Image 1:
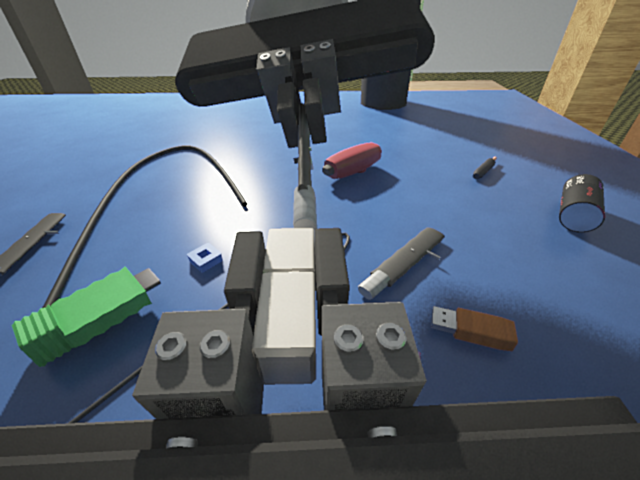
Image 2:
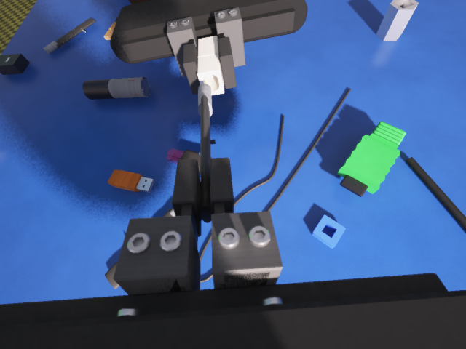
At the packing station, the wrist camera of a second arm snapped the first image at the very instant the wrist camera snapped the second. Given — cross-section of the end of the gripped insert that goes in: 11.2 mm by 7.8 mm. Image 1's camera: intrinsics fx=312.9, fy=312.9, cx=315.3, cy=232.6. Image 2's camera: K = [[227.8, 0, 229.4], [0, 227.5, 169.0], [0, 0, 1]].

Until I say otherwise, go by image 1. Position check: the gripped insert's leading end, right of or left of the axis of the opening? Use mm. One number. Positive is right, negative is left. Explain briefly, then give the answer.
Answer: Tip at (305, 230), opening at (293, 248)
Gap along the axis ≈ 7.7 mm
Pushed straight in, it lands at (305, 245)
Its miss has a component of 12.1 px right
Scale that way ≈ 3.07 px/mm
Offset = 12.1 / 3.07 = 3.9 mm
So: 3.9
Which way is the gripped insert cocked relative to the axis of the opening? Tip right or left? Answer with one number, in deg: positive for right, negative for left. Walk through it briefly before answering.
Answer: Tip at (305, 230)
50 mm back along its center line: (304, 150)
If it were straight, that would be at (306, 157)
The difference has a component of 2.4 px left
At about 2.19 px/mm, that's 2.4 / 2.19 = 1.1 mm
Its back end leans asin(1.1 / 50) = 1° that way, so its tip points right
So: 1
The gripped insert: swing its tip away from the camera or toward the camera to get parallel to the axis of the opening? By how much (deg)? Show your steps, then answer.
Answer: Tip at (305, 230)
50 mm back along its center line: (304, 150)
If it were straight, that would be at (306, 157)
The difference has a component of 7.1 px toward the camera
At about 1.98 px/mm, that's 7.1 / 1.98 = 3.6 mm
Its back end leans asin(3.6 / 50) = 4° that way, so its tip points away from the camera
So: Toward, 4°
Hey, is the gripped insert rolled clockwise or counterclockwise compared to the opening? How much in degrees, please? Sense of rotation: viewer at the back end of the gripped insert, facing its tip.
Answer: Clockwise, 9°
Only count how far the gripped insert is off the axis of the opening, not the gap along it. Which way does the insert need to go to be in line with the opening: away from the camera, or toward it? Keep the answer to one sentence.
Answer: It needs to go away from the camera.
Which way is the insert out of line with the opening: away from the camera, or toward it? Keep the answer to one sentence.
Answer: It is out of line toward the camera.
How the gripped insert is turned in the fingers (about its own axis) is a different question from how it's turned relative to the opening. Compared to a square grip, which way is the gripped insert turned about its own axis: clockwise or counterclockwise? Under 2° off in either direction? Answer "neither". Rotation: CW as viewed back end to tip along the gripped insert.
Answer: neither
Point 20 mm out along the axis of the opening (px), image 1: (295, 210)
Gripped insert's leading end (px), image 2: (204, 91)
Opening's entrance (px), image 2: (211, 83)
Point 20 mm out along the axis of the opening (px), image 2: (212, 105)
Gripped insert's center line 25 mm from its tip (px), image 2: (205, 118)
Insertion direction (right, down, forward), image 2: [-0.07, -0.84, 0.54]
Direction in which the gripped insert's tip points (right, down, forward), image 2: [-0.07, -0.80, 0.60]
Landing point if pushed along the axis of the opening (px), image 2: (204, 83)
